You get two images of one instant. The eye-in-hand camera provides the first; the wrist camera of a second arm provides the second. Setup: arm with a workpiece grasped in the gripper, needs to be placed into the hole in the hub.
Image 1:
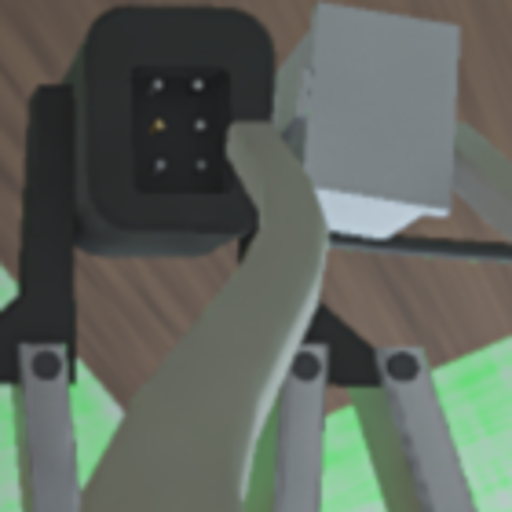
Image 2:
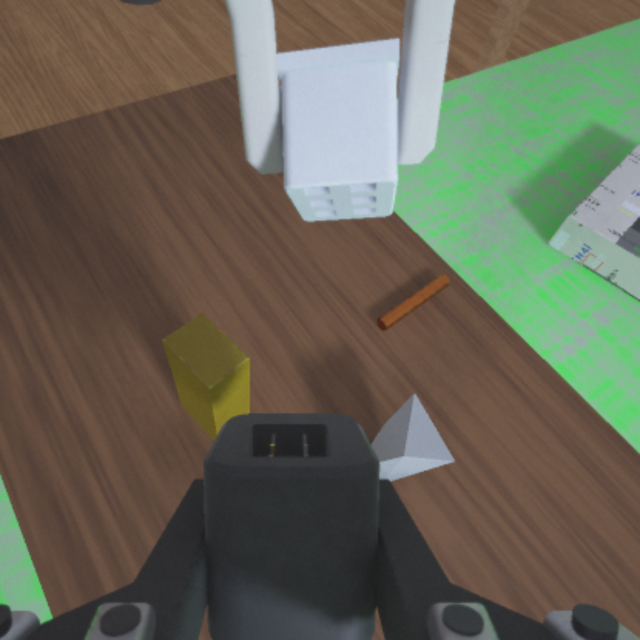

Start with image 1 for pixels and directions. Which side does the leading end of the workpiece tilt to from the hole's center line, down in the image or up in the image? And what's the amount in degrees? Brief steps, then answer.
Leading end at [332, 150]
10 mm back along its center line: [362, 123]
If it were straight, that would be at [365, 131]
The difference has a component of 8.1 px up in the image
At about 9.14 px/mm, that's 8.1 / 9.14 = 0.9 mm
Its back end leans asin(0.9 / 10) = 5° that way, so its leading end points down in the image
=> 5° down

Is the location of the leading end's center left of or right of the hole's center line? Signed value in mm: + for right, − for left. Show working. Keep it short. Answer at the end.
Leading end at [332, 150], hole at [182, 129]
Gap along the axis ≈ 38.8 mm
Pushed straight in, it lands at [239, 205]
Its miss has a component of 54.3 px right
Scale that way ≈ 6.82 px/mm
Offset = 54.3 / 6.82 = 8.0 mm
=> 8.0

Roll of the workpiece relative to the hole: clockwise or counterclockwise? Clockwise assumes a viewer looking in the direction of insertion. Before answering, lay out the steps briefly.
Across its leading end, its midline runs from [270, 139] to [395, 161]
Matched to the hole, that would run from [270, 149] to [395, 151]
So it's rolled about 10° clockwise
=> Clockwise

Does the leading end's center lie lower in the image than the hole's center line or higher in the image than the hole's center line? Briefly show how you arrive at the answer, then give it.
Leading end at [332, 150], hole at [182, 129]
Gap along the axis ≈ 38.8 mm
Pushed straight in, it lands at [239, 205]
Its miss has a component of 75.7 px down in the image
Scale that way ≈ 6.79 px/mm
Offset = 75.7 / 6.79 = 11.1 mm
=> Lower

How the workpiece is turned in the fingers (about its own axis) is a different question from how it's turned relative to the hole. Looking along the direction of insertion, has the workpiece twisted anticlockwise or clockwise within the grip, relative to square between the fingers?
clockwise

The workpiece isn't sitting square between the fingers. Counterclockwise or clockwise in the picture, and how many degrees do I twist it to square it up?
Counterclockwise, 9°
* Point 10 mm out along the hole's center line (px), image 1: [199, 113]
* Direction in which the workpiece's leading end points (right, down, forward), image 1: [-0.04, 0.31, 0.95]
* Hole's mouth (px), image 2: [289, 438]
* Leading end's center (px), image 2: [343, 204]
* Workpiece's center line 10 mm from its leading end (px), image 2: [342, 133]
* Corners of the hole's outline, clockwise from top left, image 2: [252, 423], [326, 423], [334, 457], [242, 457]
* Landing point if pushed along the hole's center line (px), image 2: [339, 460]

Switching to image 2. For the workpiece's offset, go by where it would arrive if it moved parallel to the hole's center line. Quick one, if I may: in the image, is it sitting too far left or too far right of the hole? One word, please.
right

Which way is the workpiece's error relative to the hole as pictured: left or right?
Right
